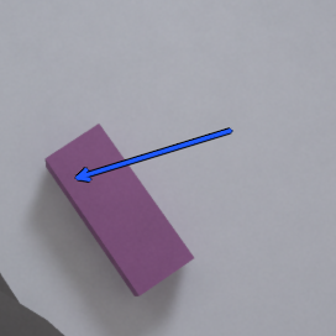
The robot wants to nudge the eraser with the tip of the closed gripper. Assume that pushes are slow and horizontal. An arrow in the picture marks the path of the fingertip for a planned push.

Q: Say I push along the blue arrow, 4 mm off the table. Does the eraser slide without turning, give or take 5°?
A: No.
